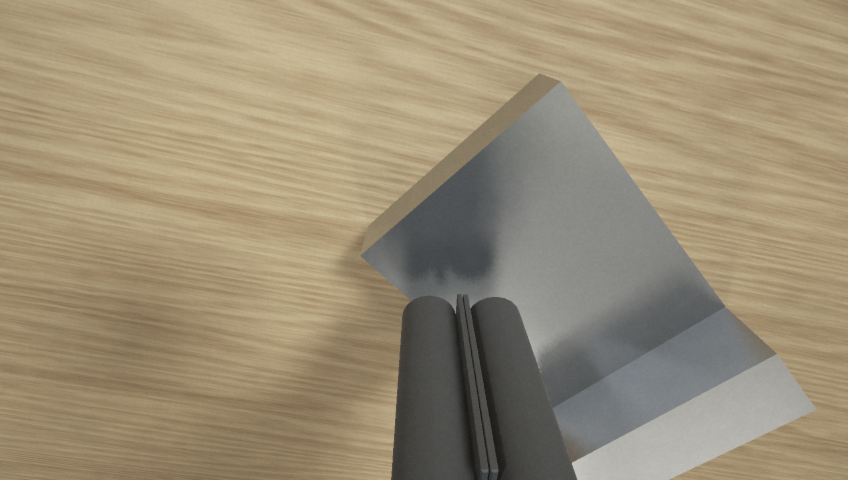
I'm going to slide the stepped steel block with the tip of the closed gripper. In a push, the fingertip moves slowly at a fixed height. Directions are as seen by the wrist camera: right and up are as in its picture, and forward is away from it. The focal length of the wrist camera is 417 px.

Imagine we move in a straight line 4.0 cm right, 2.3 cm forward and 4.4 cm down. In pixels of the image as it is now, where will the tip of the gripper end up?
(591, 473)

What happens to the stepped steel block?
It slides, and turns counterclockwise by about 20° (seen from above).

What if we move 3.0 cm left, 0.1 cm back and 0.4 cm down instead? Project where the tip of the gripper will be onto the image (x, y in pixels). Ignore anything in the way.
(326, 356)

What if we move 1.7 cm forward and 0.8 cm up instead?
(453, 292)

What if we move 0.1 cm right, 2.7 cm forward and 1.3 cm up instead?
(454, 269)

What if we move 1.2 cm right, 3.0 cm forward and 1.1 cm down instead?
(489, 349)

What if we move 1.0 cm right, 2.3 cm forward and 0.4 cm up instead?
(486, 304)

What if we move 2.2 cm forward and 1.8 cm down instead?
(452, 379)
